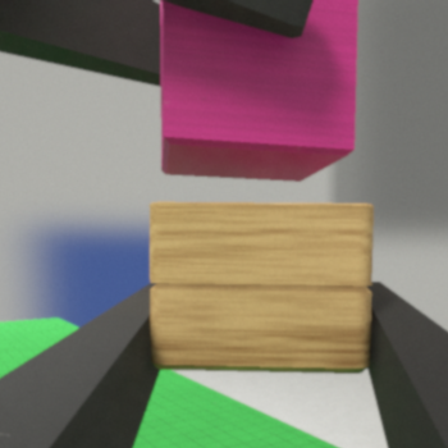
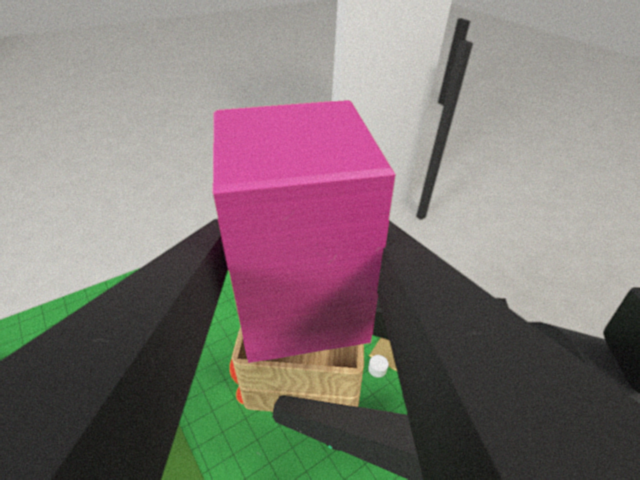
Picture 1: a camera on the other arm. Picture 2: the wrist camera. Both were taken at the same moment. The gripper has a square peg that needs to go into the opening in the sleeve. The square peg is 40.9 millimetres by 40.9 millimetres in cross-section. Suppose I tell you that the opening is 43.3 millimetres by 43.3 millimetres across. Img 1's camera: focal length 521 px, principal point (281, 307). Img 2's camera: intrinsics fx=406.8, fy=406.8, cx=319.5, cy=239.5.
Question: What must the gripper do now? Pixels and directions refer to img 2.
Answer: Turn the square peg 16 deg clockwise, as seen from its tail end. Move the square peg 0.0052 m away from the camera. Then push it straight in.

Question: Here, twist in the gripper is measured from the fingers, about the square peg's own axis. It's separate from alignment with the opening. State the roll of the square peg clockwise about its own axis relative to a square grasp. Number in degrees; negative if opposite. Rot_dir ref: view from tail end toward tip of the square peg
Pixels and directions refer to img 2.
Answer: -9

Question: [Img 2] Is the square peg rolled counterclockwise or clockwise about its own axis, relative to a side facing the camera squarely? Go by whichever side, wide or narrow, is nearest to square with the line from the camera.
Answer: counterclockwise
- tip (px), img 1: (246, 166)
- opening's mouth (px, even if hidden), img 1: (267, 213)
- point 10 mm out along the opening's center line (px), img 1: (267, 172)
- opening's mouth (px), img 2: (303, 315)
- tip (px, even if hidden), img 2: (301, 306)
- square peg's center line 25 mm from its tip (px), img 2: (299, 258)
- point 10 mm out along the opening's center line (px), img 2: (303, 298)
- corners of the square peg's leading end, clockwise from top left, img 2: (245, 276), (340, 263), (366, 342), (252, 361)
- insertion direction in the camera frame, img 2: [0.00, 0.75, 0.66]
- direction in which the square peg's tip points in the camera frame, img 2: [0.00, 0.75, 0.66]
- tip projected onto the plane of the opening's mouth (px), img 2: (302, 326)
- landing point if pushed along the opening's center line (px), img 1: (246, 213)

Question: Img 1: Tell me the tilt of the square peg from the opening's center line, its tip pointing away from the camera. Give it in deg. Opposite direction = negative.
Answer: 0
